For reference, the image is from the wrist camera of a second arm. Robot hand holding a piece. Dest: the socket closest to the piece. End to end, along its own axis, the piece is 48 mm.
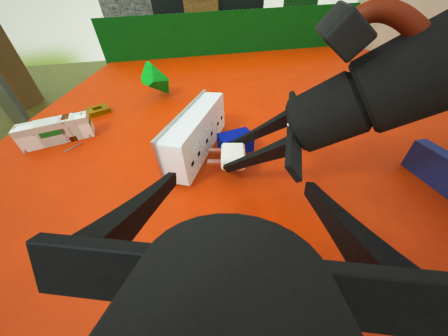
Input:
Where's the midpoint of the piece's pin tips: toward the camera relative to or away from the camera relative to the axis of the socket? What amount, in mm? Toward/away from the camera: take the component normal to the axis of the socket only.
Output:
Hard to tell from this view: somewhere between 5.0 mm toward and 10.0 mm away. A closer look or another angle would help.
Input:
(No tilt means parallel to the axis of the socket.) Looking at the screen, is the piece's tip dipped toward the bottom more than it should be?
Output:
Yes
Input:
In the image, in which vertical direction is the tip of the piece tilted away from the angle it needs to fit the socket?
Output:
Down
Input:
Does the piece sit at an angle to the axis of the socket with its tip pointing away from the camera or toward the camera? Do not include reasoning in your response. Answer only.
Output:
toward
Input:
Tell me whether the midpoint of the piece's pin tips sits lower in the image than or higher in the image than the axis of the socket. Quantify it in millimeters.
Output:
4.9 mm higher
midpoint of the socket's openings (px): [195, 158]
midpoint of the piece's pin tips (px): [207, 156]
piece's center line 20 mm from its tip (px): [223, 156]
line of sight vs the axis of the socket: 69°
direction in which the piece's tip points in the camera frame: [-1.00, 0.00, 0.04]
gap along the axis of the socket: 13.8 mm
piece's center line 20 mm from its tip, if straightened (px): [222, 158]
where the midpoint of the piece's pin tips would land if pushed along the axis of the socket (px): [197, 155]
